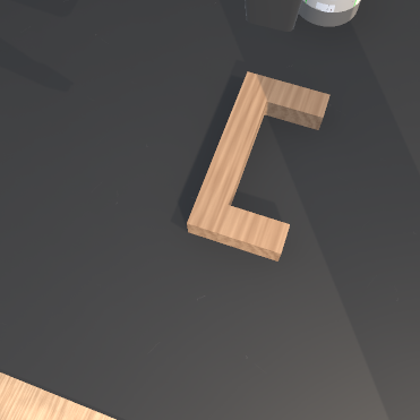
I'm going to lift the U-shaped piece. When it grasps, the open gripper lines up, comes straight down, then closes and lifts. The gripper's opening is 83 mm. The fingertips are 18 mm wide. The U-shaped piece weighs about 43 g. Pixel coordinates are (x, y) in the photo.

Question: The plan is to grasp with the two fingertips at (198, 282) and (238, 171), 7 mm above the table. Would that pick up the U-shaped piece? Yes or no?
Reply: No
